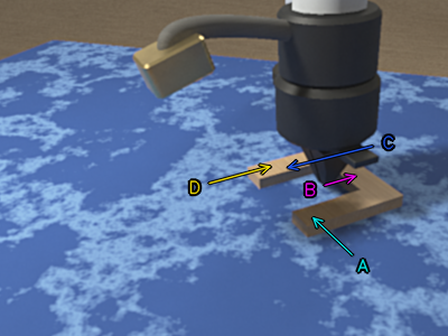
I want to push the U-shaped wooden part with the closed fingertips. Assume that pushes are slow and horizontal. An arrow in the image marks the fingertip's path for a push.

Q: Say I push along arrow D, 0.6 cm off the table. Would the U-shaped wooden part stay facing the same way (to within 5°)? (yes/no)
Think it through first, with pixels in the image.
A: The push goes from [209, 183] to [269, 166].
In the image, it goes mostly right.
The center of mass is at [329, 183].
The push's line passes above the center of mass.
Pushing right, above the center of mass, turns it clockwise.
Answer: no
